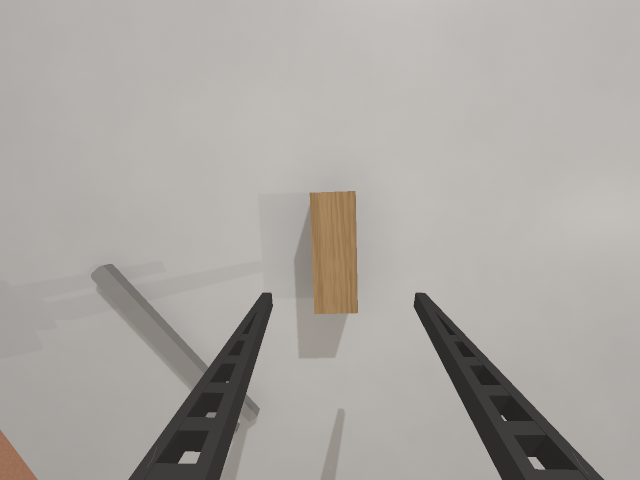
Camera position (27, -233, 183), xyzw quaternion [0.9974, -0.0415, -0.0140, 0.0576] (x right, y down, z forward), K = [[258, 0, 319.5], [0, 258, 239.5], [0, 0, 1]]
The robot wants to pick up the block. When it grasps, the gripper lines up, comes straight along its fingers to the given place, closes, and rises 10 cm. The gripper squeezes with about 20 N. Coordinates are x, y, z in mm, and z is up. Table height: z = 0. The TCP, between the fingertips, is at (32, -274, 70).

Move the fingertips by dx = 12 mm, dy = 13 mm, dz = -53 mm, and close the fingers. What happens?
It's held firmly, and lifts cleanly.

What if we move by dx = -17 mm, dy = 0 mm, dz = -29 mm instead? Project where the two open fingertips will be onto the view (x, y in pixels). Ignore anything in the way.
(253, 283) and (366, 283)

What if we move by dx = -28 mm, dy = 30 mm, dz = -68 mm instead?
(248, 228) and (338, 228)

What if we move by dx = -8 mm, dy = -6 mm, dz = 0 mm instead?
(257, 313) and (398, 313)

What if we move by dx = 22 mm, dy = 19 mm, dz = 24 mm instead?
(314, 266) and (498, 265)

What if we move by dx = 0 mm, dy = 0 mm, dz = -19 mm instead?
(279, 288) and (402, 288)

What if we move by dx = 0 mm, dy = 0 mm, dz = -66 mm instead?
(291, 267) and (382, 267)

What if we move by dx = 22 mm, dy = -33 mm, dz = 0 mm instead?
(325, 363) and (464, 364)

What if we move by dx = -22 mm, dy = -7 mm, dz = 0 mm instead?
(225, 318) and (365, 318)
